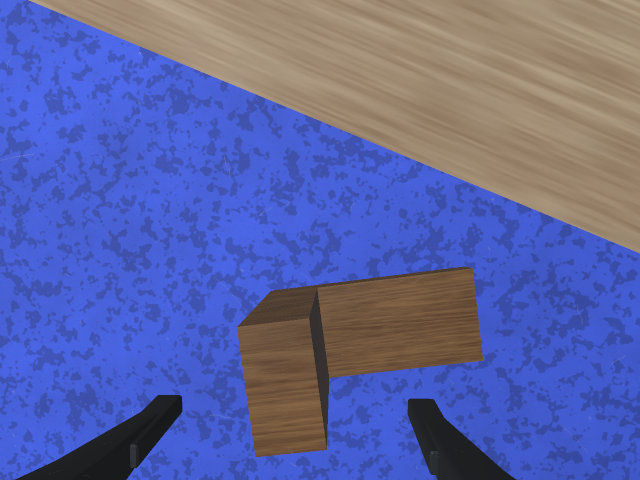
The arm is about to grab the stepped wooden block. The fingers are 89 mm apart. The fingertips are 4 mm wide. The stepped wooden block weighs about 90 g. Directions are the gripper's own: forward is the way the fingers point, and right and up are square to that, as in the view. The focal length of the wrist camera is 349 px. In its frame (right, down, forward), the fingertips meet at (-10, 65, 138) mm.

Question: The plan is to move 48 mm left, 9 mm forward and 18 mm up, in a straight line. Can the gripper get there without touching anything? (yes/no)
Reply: no
